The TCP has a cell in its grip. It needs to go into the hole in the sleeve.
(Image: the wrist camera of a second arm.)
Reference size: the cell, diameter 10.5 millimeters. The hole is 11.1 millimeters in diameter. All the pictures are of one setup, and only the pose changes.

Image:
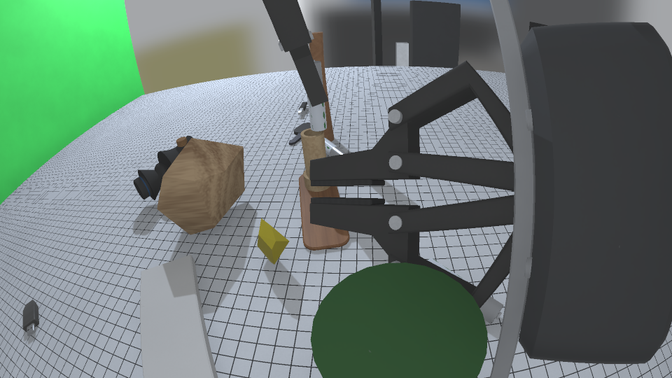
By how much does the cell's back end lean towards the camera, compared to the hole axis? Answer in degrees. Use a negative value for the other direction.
-2
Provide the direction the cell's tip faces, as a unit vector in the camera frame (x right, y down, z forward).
[0.07, 0.83, 0.55]
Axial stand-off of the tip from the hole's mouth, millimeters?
1.1 mm

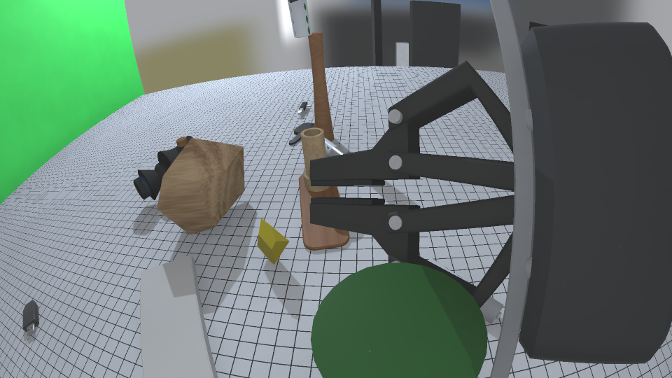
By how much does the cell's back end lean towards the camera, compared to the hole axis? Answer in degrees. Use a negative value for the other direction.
+4
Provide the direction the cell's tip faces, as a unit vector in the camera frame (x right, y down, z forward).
[0.13, 0.77, 0.63]
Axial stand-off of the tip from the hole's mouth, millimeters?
61.7 mm

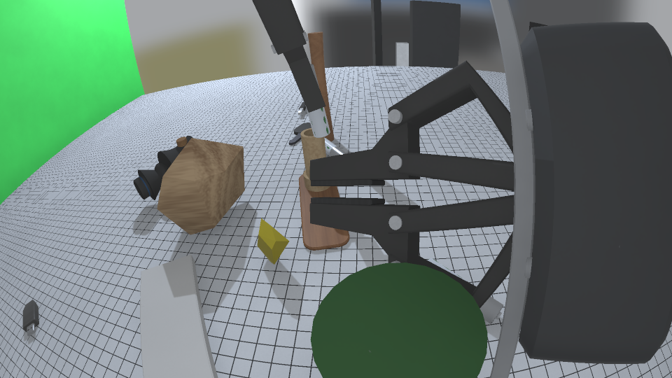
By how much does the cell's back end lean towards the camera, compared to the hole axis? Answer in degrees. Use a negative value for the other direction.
-2
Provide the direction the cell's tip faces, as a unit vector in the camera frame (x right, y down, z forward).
[0.21, 0.81, 0.55]
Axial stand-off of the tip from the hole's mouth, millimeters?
1.3 mm

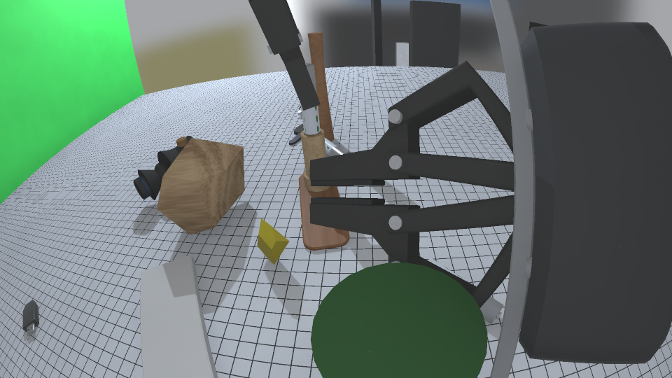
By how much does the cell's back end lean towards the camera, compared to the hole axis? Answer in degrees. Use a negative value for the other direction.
0
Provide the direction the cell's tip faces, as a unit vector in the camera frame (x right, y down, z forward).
[0.06, 0.81, 0.58]
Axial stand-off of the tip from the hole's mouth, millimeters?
0.4 mm

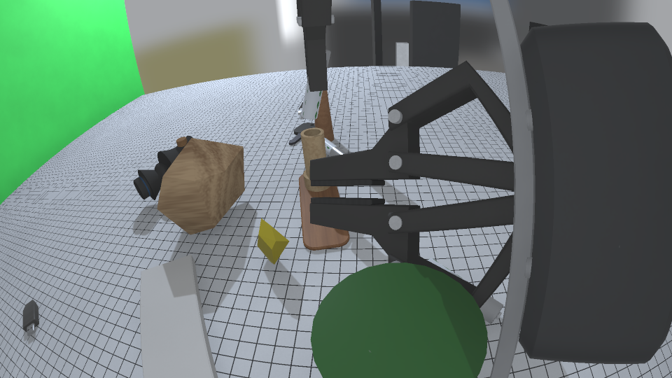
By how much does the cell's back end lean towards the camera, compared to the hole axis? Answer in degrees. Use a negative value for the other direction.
0
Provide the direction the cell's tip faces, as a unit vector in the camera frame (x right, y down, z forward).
[-0.21, 0.82, 0.53]
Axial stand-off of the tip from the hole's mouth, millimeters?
10.2 mm
